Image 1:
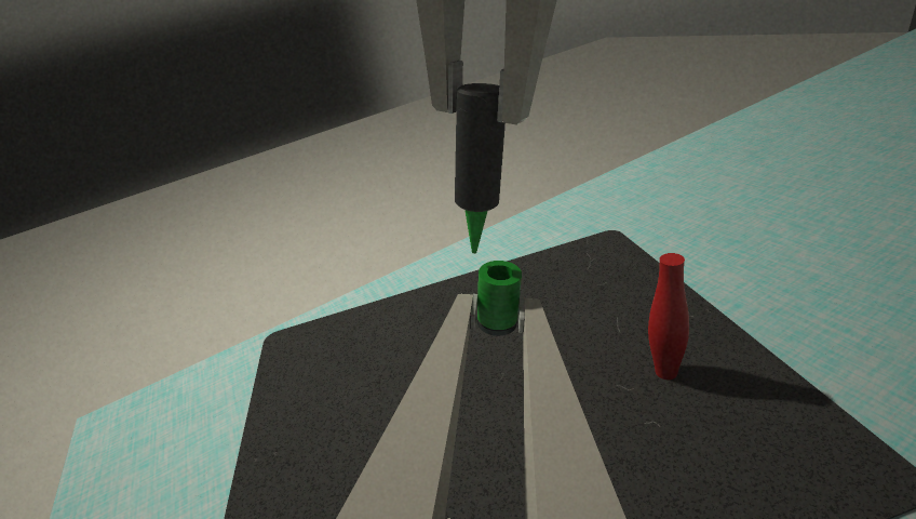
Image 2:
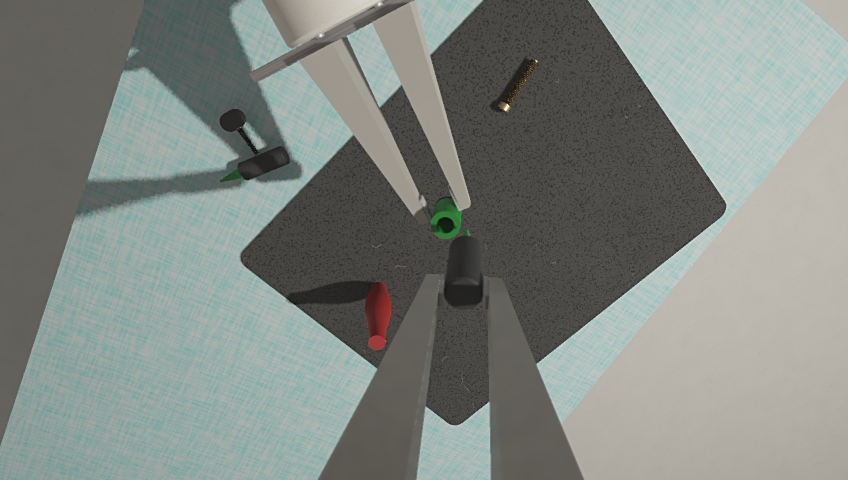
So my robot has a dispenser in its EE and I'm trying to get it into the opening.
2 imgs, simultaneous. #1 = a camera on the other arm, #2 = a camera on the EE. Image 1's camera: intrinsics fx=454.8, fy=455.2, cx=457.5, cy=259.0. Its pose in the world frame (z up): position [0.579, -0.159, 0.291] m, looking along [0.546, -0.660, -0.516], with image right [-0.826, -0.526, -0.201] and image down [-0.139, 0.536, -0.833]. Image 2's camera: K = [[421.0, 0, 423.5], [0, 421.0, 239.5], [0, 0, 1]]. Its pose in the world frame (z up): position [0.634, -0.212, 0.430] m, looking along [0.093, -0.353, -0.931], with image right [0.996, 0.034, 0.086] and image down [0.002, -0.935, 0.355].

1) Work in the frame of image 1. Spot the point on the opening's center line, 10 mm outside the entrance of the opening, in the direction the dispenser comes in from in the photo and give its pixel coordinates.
[501, 253]
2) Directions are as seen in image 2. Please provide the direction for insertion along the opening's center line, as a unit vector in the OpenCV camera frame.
[0.11, -0.42, 0.90]
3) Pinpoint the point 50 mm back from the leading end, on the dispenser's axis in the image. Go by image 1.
[479, 141]
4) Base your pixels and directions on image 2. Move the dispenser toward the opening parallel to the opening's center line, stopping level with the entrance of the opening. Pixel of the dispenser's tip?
[466, 227]
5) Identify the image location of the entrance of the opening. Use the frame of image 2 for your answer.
[445, 225]
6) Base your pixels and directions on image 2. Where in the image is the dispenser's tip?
[466, 230]
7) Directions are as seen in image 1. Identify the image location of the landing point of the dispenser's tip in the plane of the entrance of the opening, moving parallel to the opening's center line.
[474, 262]
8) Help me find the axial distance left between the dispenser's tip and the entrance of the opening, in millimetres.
5.6 mm
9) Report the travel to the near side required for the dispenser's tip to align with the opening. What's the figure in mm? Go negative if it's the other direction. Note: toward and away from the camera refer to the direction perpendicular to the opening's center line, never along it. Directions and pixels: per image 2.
0.0
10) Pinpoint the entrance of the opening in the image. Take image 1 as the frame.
[500, 272]
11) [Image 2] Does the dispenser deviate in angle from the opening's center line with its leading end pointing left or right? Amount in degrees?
0°
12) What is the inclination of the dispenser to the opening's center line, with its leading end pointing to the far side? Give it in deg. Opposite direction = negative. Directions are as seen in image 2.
-2
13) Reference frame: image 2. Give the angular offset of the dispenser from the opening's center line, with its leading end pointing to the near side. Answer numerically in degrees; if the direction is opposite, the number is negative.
2
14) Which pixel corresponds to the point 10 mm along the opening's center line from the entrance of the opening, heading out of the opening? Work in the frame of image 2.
[444, 231]
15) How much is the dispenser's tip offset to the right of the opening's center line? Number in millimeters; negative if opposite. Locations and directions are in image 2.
13.5
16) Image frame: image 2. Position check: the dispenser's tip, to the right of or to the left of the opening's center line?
right
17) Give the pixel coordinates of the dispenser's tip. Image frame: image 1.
[474, 252]
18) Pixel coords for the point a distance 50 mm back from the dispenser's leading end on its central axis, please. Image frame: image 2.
[464, 273]
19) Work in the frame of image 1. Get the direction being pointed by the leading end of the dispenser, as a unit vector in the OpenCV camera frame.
[-0.02, 0.85, 0.53]
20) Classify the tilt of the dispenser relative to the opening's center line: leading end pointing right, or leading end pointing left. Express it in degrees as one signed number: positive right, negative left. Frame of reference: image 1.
-1
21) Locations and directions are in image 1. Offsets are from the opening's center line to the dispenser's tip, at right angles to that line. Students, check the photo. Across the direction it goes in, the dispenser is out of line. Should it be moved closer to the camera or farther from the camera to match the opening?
Closer
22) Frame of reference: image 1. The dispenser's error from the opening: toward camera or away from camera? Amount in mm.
Away from camera, 6.6 mm.
